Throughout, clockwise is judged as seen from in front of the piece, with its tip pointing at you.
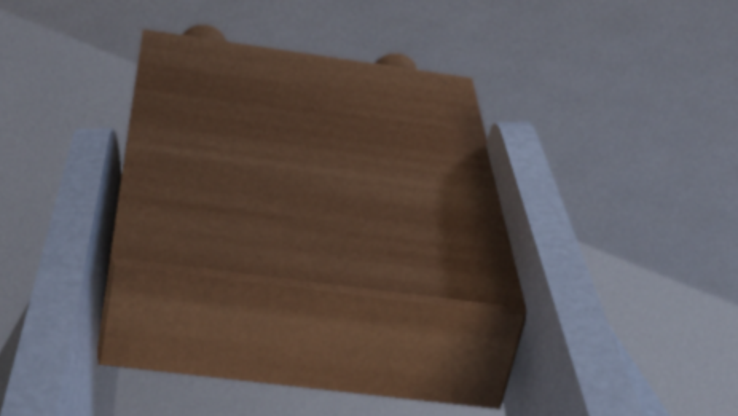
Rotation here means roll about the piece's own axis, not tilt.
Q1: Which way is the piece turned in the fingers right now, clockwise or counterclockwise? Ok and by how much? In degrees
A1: 10 degrees counterclockwise
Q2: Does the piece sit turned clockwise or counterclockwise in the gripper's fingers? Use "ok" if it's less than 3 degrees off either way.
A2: Counterclockwise
